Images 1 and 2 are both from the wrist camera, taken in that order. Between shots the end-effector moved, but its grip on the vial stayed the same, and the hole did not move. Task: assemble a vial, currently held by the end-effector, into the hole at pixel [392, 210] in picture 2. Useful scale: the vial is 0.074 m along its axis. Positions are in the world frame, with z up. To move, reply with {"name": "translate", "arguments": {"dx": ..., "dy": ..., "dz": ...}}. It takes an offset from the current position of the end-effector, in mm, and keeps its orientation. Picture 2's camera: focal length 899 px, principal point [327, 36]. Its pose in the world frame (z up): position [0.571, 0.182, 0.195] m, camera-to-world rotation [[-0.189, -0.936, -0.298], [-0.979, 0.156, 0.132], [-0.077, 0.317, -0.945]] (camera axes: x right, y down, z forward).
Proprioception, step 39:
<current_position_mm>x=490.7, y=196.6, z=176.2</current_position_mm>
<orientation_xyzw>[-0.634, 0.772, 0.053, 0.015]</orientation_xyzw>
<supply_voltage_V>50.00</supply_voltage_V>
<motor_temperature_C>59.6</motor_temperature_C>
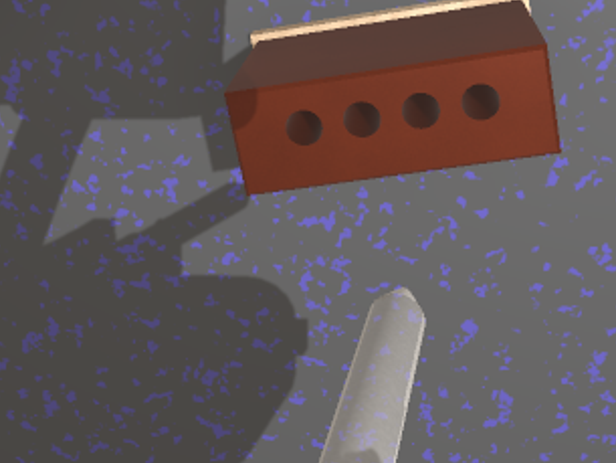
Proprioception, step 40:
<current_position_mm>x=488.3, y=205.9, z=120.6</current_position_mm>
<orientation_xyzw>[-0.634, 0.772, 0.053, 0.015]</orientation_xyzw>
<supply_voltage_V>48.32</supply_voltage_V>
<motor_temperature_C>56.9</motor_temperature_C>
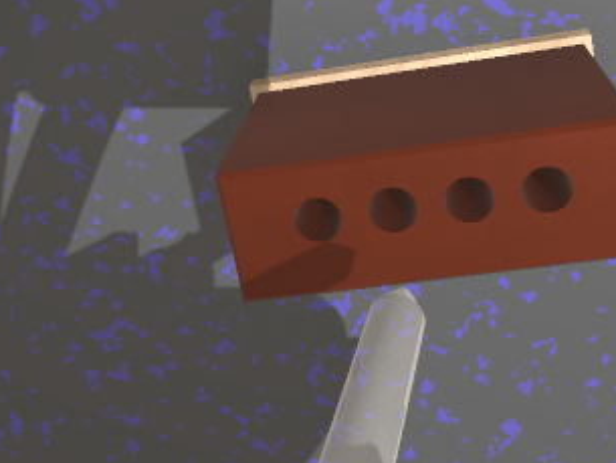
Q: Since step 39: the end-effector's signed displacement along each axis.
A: x=-2.4, y=9.3, z=-55.6
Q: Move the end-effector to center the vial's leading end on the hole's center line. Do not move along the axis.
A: {"name": "translate", "arguments": {"dx": 0.6, "dy": 2.5, "dz": 0.0}}
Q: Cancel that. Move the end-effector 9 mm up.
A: {"name": "translate", "arguments": {"dx": 0.0, "dy": 0.0, "dz": 9.0}}
